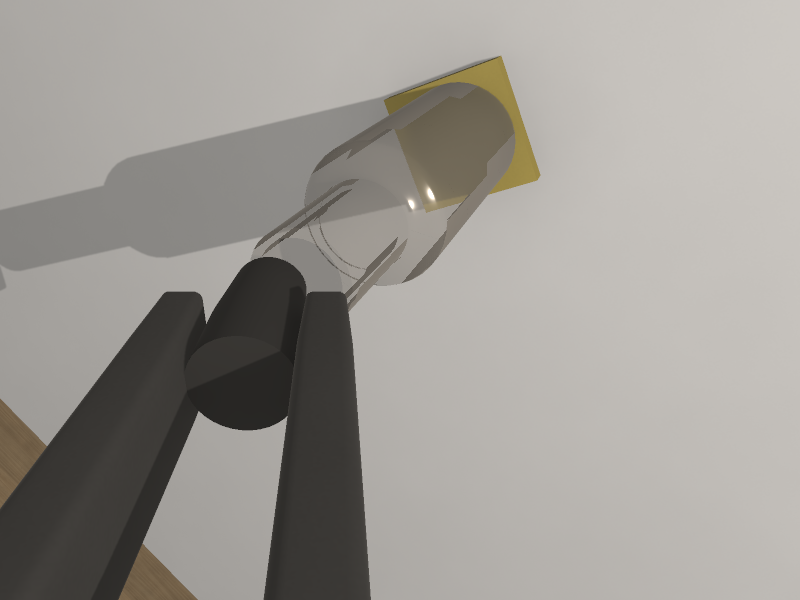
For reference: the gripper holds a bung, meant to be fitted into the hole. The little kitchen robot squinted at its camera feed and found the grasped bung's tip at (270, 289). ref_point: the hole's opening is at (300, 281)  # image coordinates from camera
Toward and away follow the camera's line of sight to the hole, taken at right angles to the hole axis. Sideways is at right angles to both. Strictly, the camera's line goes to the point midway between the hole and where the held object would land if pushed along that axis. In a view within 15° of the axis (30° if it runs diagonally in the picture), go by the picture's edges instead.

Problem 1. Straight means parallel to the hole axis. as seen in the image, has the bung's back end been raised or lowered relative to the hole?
it's been lowered.

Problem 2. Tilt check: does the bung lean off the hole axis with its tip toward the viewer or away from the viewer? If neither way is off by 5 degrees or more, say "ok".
away

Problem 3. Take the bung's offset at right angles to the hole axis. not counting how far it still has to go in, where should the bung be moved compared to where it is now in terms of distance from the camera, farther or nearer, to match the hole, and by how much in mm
nearer, 5.2 mm

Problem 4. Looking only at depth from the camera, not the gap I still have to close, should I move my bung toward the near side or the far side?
Toward the near side.
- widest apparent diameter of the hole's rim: 92 px
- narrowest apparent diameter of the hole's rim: 74 px
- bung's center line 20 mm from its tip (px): (256, 337)
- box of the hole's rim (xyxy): [259, 238, 342, 322]
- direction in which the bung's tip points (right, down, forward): [0.00, -0.49, 0.87]
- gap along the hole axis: 2.8 mm
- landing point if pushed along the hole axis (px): (276, 283)
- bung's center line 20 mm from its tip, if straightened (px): (222, 329)
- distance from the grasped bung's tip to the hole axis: 6.0 mm
